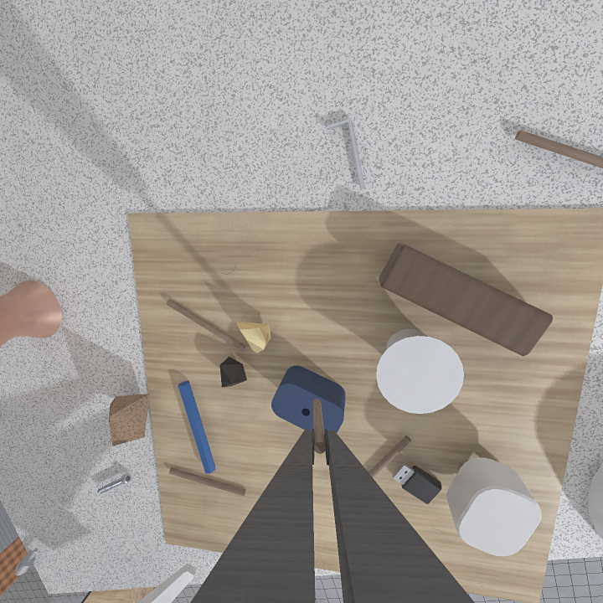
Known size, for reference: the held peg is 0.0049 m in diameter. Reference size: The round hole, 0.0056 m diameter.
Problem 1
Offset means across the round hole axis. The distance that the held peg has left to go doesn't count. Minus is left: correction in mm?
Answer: -5 mm
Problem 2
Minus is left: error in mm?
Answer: 5 mm
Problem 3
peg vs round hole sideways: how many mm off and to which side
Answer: 5 mm, right
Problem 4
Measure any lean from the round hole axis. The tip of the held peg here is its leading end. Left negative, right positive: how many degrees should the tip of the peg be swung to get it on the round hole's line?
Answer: 5°
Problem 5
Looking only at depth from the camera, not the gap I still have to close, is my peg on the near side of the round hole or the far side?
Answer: It's on the near side.
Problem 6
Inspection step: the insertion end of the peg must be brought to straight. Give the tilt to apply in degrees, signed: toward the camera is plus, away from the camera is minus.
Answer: 15°
